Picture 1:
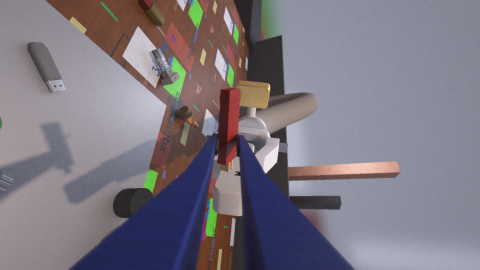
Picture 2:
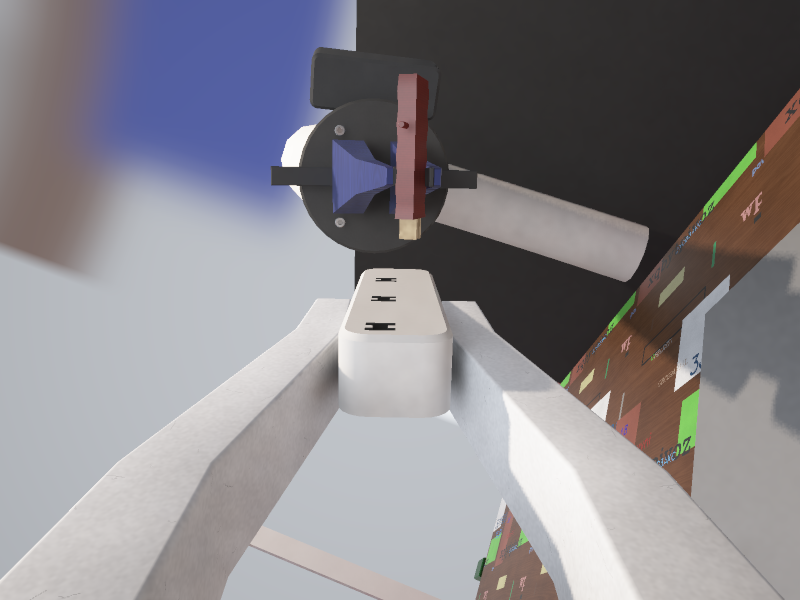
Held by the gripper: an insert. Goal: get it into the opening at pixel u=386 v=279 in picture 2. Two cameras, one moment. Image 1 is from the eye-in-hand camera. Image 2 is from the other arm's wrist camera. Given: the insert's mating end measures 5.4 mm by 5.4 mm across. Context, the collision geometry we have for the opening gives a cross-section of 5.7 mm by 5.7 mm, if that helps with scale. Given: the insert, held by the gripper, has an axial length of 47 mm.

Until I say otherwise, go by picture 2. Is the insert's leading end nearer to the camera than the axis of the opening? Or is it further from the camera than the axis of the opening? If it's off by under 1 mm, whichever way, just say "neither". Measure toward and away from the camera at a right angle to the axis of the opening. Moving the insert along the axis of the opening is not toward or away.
Further
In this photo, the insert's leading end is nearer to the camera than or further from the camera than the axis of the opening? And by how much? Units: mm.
Further, 15 mm
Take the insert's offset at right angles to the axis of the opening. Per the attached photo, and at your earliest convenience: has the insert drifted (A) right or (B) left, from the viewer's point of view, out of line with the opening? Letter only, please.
A
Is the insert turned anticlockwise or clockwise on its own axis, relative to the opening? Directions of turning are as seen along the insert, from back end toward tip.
Clockwise
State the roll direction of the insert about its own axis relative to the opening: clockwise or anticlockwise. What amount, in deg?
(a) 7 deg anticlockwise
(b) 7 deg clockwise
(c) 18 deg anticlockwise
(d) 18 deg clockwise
d
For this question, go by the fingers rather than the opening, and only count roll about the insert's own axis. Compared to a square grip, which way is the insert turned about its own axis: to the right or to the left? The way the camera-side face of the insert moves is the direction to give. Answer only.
Left
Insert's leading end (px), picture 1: [226, 169]
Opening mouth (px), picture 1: [239, 173]
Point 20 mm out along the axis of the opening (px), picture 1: [241, 146]
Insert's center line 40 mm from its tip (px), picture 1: [230, 103]
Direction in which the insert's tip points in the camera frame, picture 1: [-0.07, 0.94, 0.32]
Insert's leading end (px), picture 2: [410, 238]
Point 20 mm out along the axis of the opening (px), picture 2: [387, 209]
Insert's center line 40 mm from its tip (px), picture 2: [413, 103]
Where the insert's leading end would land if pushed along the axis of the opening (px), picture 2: [409, 272]
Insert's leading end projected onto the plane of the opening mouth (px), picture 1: [225, 184]
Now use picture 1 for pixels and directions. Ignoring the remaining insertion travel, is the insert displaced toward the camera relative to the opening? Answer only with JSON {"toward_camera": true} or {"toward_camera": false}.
{"toward_camera": true}
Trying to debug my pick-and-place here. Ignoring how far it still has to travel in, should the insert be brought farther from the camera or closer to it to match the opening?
Farther
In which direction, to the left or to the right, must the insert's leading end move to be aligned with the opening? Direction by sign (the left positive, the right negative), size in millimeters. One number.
-8
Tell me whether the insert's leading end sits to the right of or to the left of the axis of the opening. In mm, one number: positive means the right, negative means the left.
-8
